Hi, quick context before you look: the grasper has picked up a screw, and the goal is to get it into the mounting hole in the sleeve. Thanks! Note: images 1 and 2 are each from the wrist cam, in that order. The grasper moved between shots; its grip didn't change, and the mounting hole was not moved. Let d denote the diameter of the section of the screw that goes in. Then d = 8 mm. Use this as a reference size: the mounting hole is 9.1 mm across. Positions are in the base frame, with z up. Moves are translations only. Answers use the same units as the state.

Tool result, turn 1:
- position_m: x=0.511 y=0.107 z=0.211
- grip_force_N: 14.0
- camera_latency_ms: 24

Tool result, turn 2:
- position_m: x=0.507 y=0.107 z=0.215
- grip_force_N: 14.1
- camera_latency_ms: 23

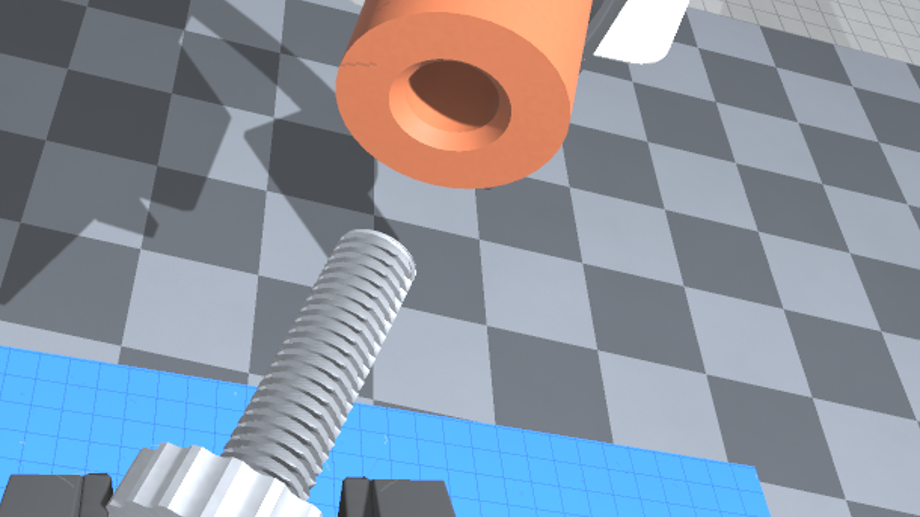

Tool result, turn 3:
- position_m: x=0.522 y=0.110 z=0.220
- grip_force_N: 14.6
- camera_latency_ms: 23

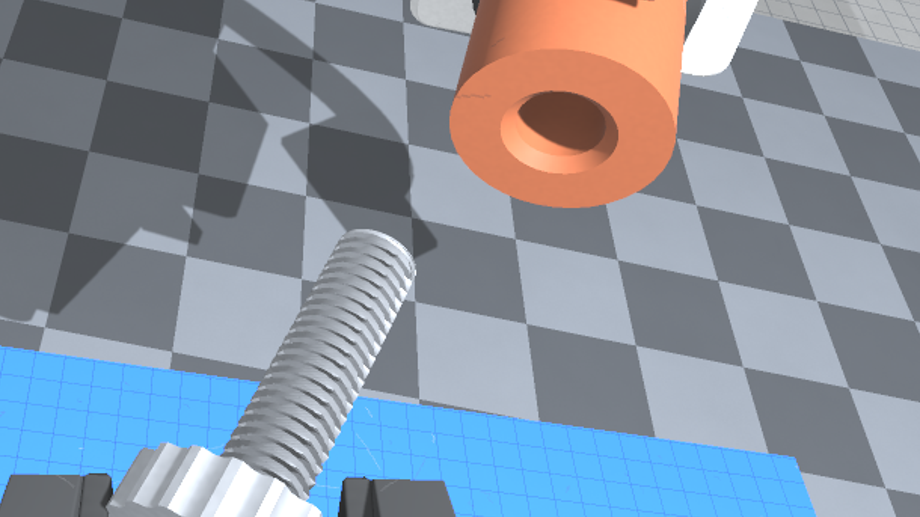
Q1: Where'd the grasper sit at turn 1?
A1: x=0.511 y=0.107 z=0.211
